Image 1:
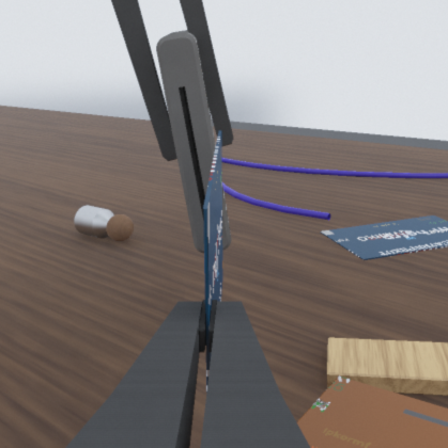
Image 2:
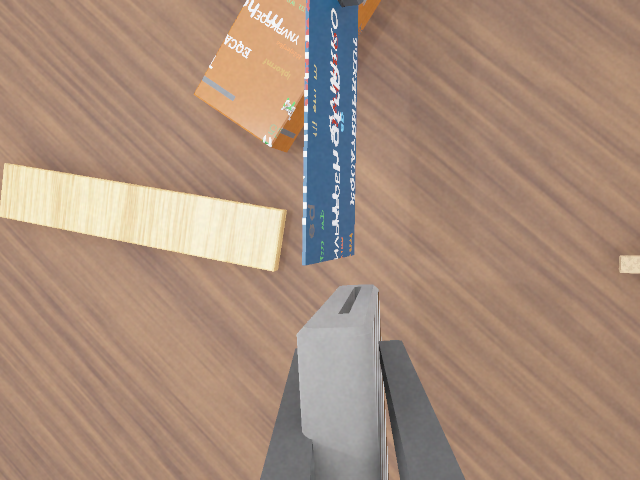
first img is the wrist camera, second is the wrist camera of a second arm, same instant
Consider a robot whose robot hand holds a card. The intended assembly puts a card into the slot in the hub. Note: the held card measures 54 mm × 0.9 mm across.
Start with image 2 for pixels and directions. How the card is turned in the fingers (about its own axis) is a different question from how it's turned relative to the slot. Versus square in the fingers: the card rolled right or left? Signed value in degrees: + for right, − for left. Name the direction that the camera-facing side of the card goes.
0

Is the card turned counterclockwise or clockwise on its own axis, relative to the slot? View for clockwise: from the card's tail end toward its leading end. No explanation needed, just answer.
Clockwise

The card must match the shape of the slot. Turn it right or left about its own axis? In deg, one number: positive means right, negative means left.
9

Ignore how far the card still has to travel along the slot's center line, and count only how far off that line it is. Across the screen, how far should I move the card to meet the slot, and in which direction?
4.9 mm to the right

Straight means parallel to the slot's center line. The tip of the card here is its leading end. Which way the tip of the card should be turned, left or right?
It should be turned to the right.

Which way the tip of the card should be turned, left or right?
It should be turned to the right.

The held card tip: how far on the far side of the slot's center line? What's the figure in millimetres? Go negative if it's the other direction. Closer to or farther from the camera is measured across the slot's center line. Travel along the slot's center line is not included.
15.2

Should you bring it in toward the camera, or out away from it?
In toward the camera
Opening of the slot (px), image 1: (195, 163)
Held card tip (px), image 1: (221, 206)
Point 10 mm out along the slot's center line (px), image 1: (195, 169)
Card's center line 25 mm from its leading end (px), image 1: (218, 230)
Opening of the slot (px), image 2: (352, 297)
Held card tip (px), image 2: (332, 259)
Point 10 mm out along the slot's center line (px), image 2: (350, 259)
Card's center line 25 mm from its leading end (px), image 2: (333, 174)
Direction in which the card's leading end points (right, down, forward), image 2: [-0.02, 1.00, 0.02]
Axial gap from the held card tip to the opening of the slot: 9.6 mm
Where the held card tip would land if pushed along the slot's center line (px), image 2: (334, 292)
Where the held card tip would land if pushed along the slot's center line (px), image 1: (220, 198)
